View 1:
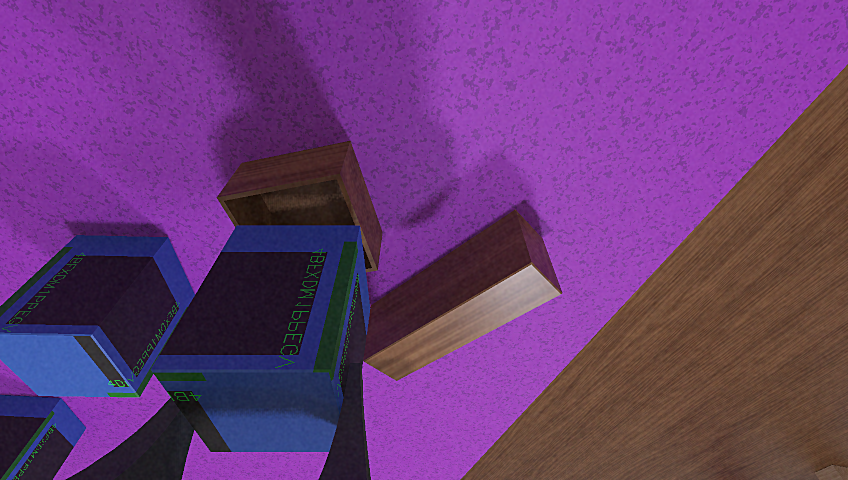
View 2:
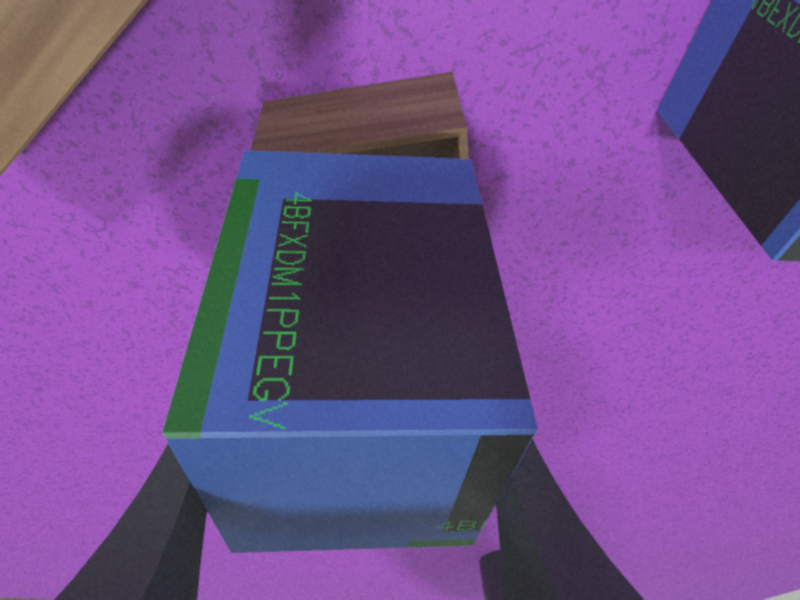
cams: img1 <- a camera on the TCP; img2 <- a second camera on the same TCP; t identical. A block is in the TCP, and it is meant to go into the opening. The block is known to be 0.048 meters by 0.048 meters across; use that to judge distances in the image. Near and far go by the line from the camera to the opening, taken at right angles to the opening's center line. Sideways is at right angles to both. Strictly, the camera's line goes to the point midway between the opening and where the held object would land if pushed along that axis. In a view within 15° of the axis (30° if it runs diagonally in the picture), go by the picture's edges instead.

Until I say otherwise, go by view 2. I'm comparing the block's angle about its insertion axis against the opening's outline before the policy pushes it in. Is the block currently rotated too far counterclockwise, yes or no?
No.
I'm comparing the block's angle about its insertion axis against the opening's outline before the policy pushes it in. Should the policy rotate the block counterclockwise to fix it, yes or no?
Yes.
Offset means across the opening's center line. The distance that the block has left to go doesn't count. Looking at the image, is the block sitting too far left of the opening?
Yes
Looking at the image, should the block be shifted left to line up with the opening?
No
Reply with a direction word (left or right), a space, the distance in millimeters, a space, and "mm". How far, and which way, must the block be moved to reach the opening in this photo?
right 4 mm
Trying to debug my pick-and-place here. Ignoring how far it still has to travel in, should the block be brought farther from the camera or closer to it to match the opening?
Farther
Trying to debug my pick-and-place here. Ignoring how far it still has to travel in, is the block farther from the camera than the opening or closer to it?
Closer
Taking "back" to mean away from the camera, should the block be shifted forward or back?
back
